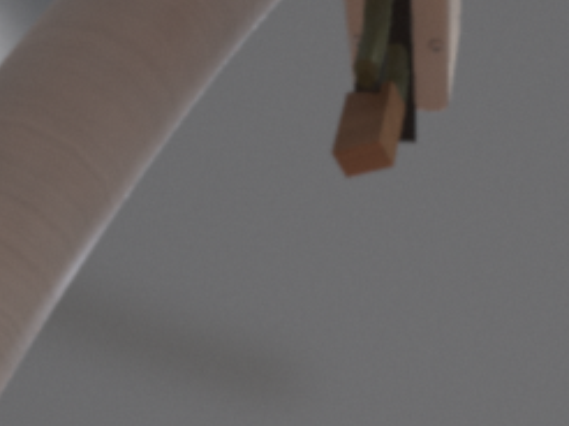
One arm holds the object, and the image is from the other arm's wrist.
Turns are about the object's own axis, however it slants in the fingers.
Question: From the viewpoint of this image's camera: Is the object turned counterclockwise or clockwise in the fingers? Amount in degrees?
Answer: 21° counterclockwise

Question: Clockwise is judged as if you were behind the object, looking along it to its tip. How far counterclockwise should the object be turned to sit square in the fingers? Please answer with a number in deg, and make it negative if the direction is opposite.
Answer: 21

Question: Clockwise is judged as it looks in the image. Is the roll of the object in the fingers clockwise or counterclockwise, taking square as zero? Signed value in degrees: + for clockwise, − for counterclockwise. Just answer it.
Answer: -21

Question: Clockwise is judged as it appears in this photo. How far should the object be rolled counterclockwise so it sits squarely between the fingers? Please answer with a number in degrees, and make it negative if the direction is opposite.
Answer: -21
